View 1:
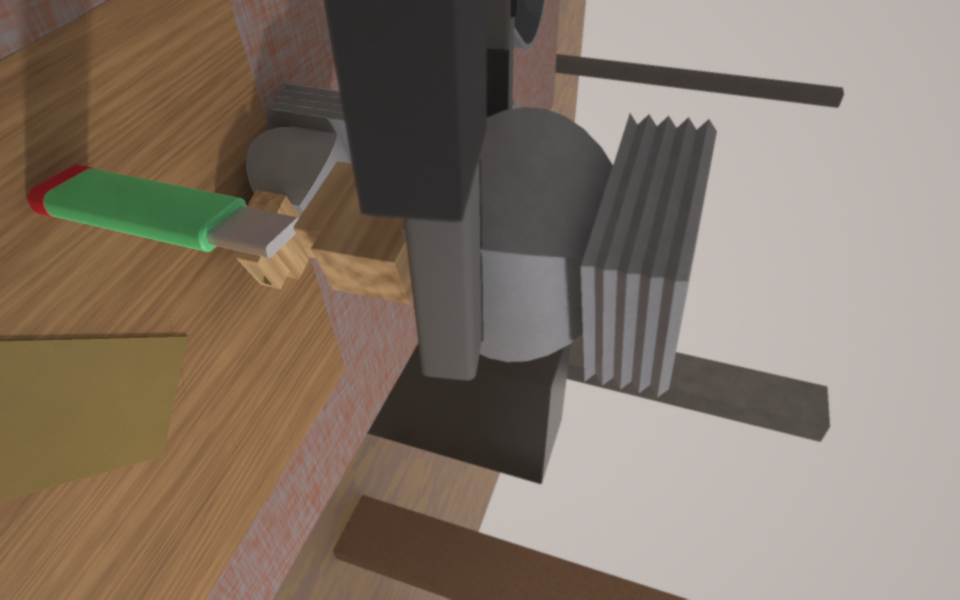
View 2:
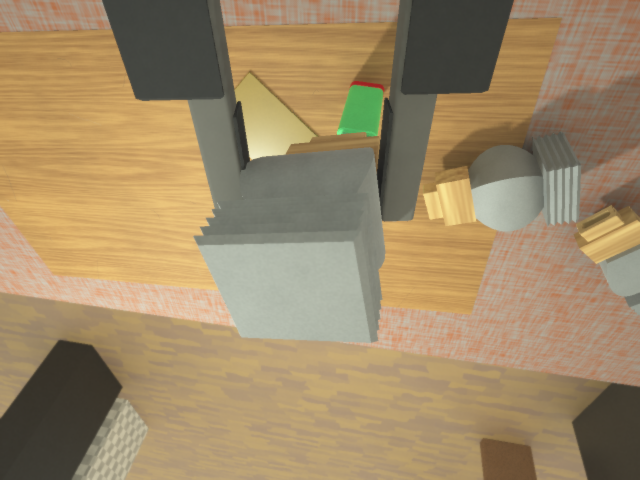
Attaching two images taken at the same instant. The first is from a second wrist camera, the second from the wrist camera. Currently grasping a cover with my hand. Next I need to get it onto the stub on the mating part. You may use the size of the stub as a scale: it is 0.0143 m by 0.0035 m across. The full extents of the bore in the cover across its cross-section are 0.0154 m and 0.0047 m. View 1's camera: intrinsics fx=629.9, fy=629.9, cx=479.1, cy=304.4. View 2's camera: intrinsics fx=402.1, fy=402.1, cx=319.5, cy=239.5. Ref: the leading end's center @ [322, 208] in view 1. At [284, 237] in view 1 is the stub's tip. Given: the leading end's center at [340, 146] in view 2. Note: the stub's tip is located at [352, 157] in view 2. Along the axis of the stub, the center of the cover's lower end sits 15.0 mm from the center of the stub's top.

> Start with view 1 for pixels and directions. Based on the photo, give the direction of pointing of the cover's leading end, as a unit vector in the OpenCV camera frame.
[-0.93, -0.18, 0.31]
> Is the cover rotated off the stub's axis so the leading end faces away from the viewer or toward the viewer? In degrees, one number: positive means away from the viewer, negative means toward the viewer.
3
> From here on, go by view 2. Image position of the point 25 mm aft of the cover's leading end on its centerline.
[328, 181]
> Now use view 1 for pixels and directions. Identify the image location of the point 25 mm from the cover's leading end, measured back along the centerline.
[431, 224]
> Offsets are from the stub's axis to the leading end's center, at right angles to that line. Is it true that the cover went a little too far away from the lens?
No
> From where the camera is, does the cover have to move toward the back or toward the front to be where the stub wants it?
back
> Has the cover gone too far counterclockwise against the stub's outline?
Yes
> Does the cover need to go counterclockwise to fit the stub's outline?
No
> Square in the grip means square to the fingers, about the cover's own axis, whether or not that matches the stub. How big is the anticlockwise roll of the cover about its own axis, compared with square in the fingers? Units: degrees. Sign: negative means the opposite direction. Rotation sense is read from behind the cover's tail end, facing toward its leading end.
10
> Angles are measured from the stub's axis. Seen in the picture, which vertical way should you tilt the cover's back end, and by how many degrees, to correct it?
Down, 2°
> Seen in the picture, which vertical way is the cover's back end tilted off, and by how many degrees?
Up, 2°
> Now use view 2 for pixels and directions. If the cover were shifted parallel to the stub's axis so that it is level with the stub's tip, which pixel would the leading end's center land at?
[345, 126]
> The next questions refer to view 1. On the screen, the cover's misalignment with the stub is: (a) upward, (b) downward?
(a) upward
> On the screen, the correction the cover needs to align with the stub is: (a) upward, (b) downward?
(b) downward
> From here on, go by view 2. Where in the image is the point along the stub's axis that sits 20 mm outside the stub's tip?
[346, 185]
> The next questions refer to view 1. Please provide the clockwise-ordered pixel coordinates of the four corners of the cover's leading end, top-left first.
[336, 160], [350, 192], [308, 258], [291, 227]
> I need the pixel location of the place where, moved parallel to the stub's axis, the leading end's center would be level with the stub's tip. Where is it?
[261, 196]
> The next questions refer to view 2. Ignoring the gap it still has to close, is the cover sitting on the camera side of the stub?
Yes
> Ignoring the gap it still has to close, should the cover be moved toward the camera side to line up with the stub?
No
